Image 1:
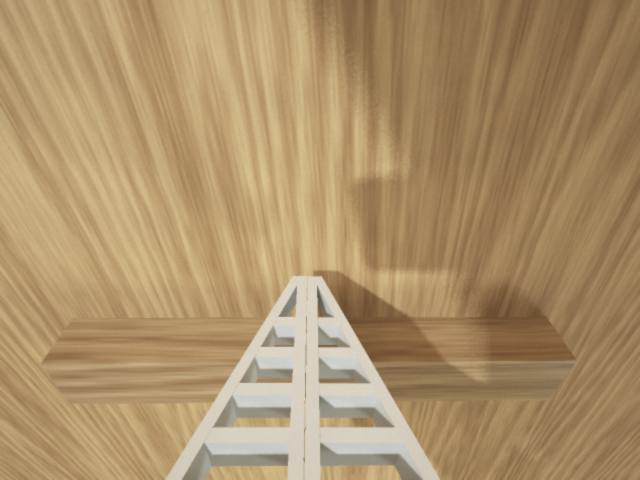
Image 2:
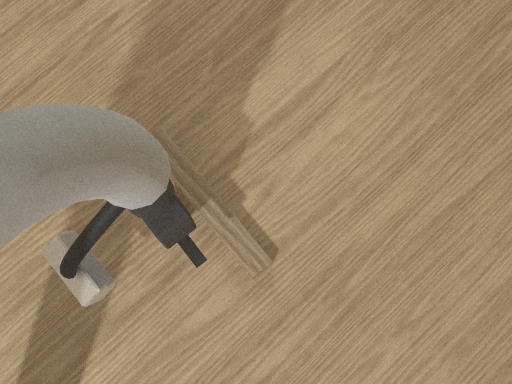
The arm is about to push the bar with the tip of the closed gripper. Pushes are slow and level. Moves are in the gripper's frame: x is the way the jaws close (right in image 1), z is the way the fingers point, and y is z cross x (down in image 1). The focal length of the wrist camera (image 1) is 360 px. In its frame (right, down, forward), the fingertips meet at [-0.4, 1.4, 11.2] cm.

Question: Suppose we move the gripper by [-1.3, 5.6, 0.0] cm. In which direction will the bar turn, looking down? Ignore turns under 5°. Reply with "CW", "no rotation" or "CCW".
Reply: CCW

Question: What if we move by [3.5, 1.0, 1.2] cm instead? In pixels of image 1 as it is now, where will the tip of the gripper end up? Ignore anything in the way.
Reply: [404, 284]
